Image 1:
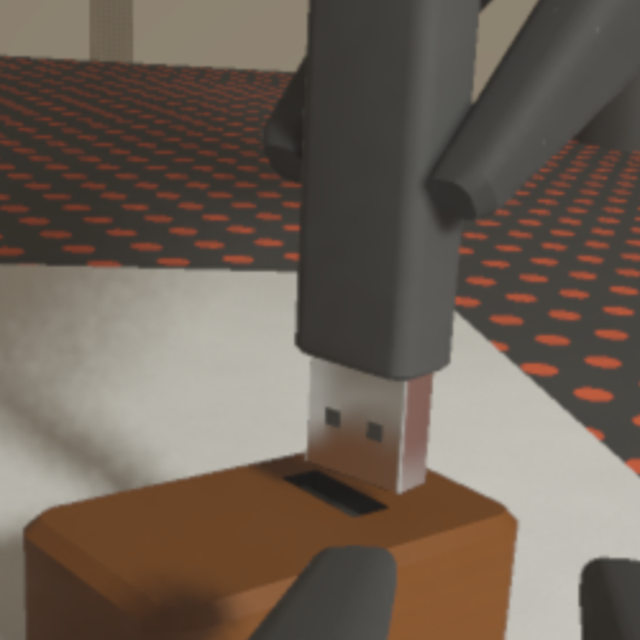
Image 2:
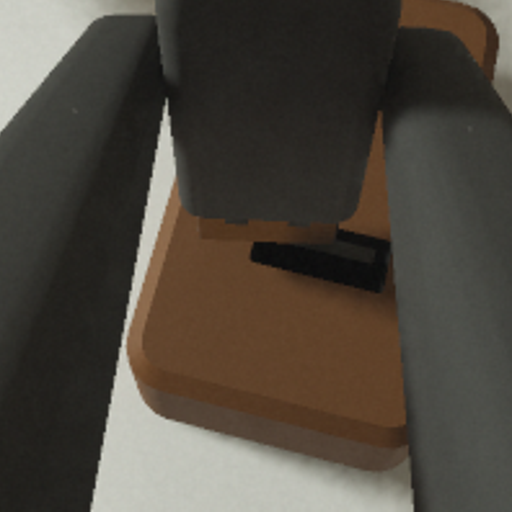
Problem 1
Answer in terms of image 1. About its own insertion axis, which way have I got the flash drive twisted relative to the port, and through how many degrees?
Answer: Counterclockwise, through 11.5 degrees.
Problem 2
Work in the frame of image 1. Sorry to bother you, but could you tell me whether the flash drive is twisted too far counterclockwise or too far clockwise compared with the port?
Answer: Counterclockwise
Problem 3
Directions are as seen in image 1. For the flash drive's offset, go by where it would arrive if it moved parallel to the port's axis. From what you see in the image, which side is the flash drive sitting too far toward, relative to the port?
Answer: The right
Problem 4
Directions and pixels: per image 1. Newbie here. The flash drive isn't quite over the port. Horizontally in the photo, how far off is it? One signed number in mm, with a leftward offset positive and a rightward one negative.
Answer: -2.9 mm
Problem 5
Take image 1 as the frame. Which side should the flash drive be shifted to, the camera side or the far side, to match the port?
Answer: The far side, 4.3 mm.
